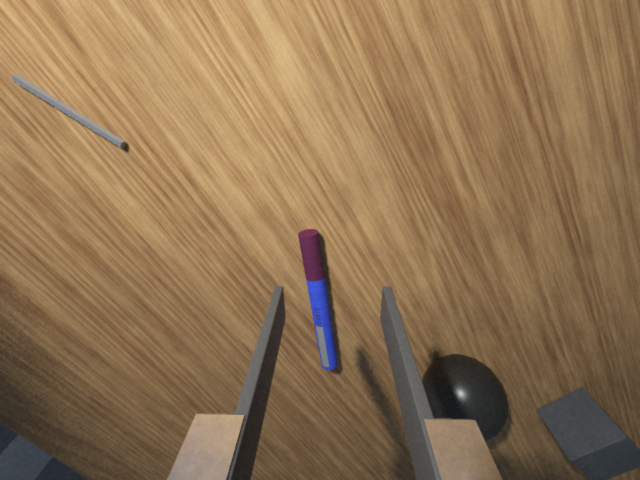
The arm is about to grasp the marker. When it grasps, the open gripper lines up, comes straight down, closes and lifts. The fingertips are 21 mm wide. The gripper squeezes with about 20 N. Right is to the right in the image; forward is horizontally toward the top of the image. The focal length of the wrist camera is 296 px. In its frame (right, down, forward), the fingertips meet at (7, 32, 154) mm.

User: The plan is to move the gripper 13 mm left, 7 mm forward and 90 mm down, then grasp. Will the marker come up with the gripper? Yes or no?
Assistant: Yes
